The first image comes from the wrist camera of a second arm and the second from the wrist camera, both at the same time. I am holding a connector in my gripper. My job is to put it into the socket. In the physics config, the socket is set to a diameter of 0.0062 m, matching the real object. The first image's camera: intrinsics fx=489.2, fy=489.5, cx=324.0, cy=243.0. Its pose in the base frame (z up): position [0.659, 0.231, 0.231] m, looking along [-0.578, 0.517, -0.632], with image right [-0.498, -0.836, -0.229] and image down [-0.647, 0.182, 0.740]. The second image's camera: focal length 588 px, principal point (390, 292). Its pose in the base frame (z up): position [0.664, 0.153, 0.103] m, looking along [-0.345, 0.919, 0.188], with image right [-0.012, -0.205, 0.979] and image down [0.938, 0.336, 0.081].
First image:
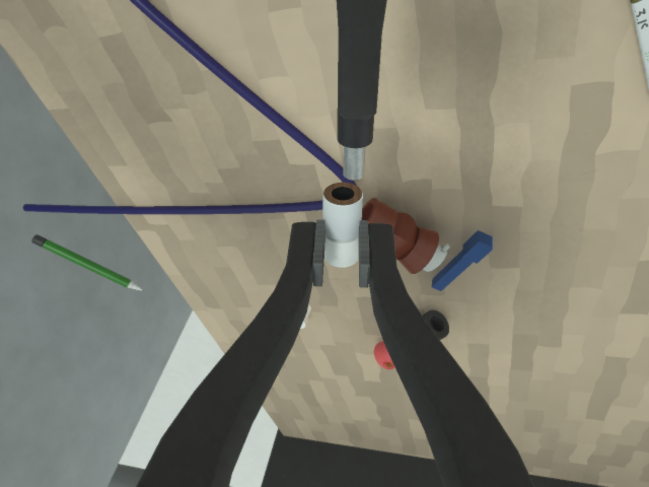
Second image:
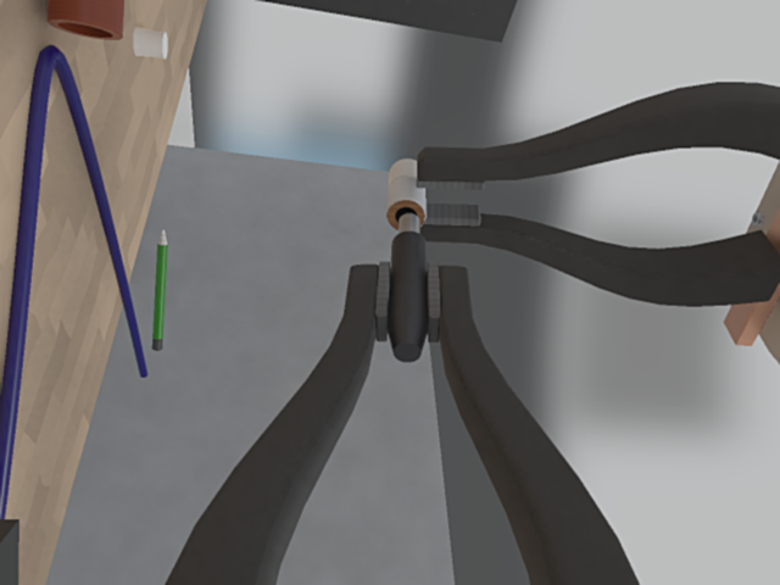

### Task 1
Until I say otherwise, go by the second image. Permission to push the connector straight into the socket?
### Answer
Not yet. Shift the connector 1.0 mm left and 2.7 mm to the far side. Then slide it straight in.

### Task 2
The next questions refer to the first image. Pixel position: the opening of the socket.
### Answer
(342, 193)

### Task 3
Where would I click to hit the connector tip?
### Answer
(353, 176)

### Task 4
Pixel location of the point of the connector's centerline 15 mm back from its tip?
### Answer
(355, 124)

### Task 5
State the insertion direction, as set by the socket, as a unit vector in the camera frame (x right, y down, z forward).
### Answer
[0.01, 0.74, 0.67]

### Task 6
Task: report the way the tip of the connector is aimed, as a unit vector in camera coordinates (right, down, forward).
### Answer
[0.01, 0.74, 0.67]

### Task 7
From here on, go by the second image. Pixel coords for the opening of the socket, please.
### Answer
(406, 216)

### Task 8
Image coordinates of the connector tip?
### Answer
(409, 220)

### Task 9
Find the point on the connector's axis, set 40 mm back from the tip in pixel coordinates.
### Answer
(407, 326)

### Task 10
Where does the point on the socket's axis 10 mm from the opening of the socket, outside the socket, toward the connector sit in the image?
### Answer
(405, 237)

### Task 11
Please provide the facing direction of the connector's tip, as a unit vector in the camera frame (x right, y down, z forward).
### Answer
[0.04, -0.65, 0.76]

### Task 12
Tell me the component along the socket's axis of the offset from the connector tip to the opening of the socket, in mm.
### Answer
6.2 mm

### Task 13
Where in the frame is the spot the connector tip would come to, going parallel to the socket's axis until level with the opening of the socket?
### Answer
(409, 207)

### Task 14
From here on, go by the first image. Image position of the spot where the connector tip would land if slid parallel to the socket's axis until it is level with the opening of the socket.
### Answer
(352, 195)

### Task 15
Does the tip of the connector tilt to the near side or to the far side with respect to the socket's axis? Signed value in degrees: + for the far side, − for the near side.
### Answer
0.0
